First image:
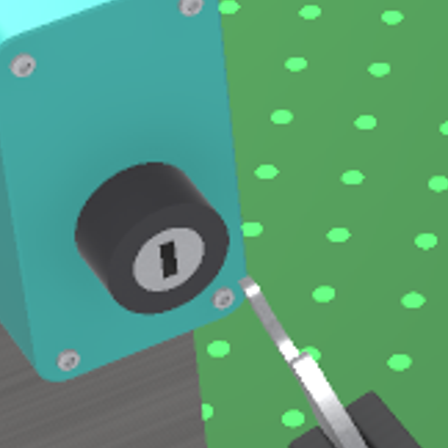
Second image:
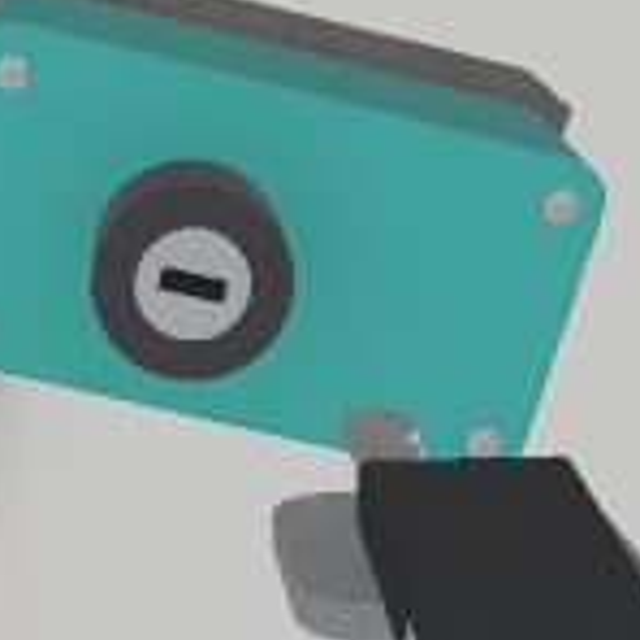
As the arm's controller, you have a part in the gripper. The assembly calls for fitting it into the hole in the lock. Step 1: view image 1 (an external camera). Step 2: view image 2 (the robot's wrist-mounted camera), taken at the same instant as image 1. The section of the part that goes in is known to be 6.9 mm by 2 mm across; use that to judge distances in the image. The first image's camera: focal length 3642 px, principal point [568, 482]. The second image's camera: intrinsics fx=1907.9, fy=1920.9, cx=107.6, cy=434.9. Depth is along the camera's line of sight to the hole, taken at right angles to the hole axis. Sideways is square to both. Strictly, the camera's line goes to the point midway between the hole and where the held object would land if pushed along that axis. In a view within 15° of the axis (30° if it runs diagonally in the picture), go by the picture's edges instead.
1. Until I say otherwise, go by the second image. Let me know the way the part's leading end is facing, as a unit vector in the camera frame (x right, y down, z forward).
[-0.02, -0.27, 0.96]
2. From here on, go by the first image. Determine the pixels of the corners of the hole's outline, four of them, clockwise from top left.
[159, 245], [173, 239], [178, 273], [163, 279]
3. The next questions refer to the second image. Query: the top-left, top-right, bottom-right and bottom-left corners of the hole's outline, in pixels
[162, 265], [229, 281], [222, 304], [156, 288]
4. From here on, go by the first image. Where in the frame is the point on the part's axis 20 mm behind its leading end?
[293, 359]
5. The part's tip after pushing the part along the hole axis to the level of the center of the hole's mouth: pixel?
[163, 180]
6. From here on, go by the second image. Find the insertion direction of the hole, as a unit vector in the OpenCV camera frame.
[0.00, -0.36, 0.93]
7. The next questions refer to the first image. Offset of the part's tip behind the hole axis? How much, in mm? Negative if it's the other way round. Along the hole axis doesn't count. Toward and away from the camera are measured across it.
-15
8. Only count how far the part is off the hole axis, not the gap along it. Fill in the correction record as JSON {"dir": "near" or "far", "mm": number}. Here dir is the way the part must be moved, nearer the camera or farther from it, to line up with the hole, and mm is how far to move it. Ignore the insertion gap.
{"dir": "far", "mm": 15}
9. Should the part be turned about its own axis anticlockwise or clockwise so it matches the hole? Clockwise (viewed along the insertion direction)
Clockwise
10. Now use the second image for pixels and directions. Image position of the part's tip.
[371, 417]
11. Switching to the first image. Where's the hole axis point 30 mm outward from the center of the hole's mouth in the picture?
[252, 364]
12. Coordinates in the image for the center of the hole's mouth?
[168, 259]
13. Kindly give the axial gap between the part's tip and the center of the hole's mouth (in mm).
29
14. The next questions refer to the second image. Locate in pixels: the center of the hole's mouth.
[192, 284]
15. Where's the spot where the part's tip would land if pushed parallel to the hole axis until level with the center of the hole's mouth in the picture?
[338, 325]
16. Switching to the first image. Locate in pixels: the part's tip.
[245, 282]
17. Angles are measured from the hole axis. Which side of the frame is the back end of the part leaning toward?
Left
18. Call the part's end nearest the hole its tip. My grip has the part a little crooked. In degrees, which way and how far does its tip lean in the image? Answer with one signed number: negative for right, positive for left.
-5°
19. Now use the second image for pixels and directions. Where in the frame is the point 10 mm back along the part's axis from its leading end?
[387, 445]
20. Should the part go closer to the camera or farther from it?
Closer
